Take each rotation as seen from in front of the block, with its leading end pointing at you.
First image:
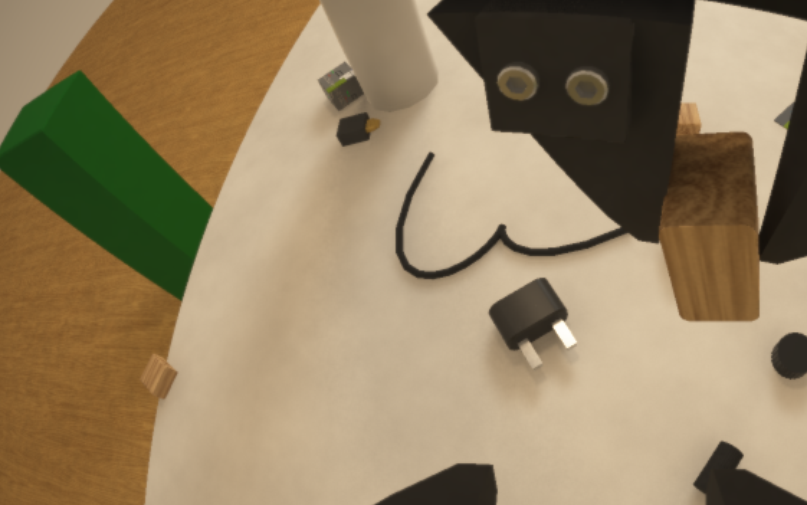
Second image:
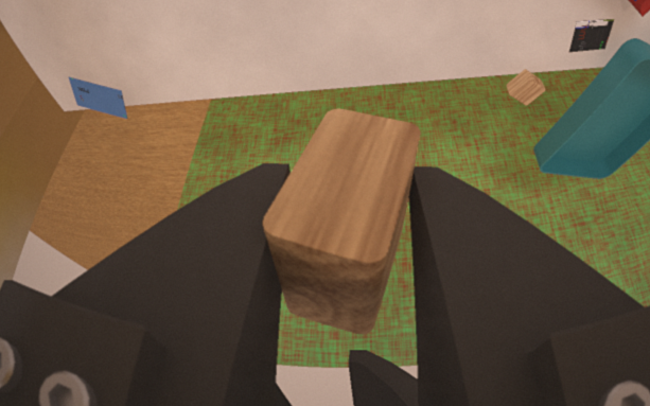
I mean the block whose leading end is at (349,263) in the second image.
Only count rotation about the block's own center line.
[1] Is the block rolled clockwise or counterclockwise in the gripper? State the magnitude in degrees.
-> Counterclockwise, 17 deg
